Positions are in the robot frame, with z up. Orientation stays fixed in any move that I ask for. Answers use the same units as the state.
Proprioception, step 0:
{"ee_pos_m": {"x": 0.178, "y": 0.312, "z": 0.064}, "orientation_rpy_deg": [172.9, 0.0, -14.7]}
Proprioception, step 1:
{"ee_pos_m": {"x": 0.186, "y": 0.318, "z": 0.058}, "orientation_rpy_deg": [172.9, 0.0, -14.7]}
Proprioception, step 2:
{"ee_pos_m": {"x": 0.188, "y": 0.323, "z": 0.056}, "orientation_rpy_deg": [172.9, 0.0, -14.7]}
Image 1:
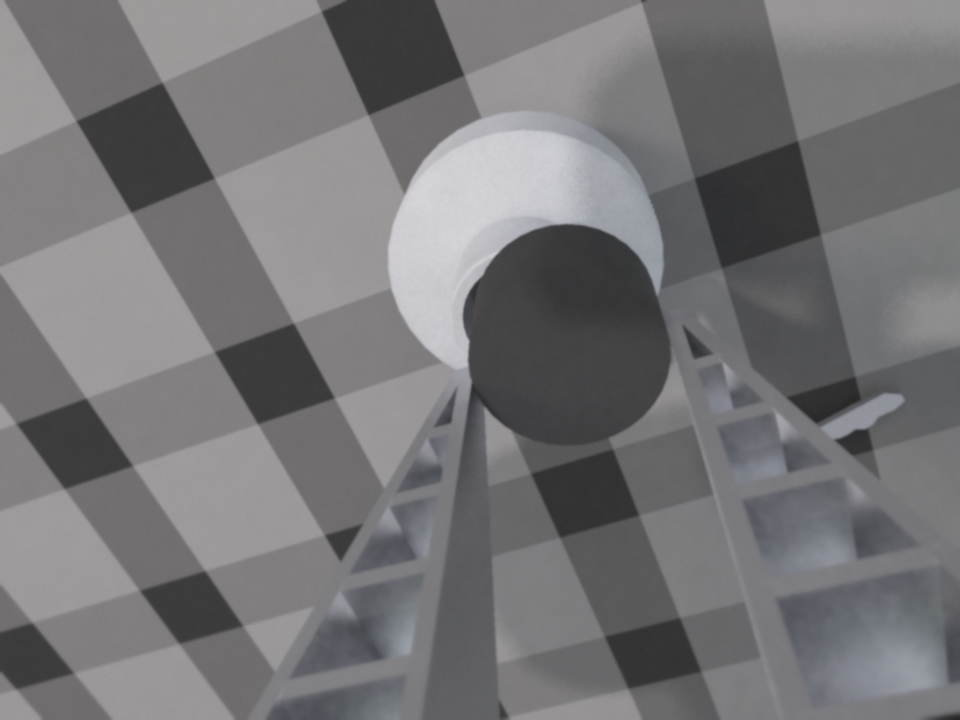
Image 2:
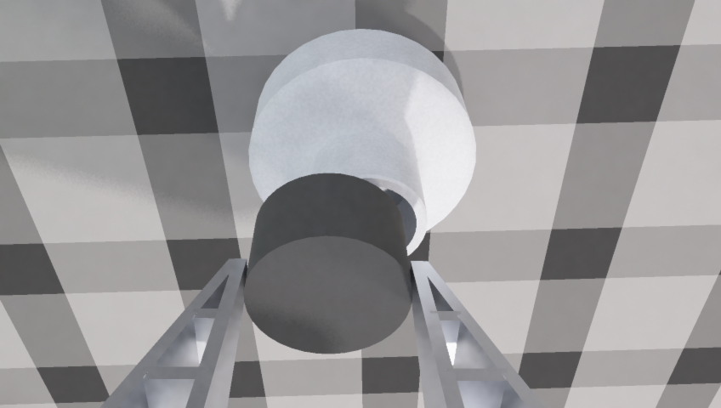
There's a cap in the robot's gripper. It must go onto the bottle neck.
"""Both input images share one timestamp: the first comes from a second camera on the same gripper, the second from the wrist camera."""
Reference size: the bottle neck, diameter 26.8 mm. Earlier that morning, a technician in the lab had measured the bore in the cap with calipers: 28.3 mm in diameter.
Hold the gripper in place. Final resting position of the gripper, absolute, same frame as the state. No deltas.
{"x": 0.188, "y": 0.323, "z": 0.056}
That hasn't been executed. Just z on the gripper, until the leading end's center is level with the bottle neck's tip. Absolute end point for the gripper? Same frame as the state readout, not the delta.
{"x": 0.188, "y": 0.323, "z": 0.054}
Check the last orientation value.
[172.9, 0.0, -14.7]
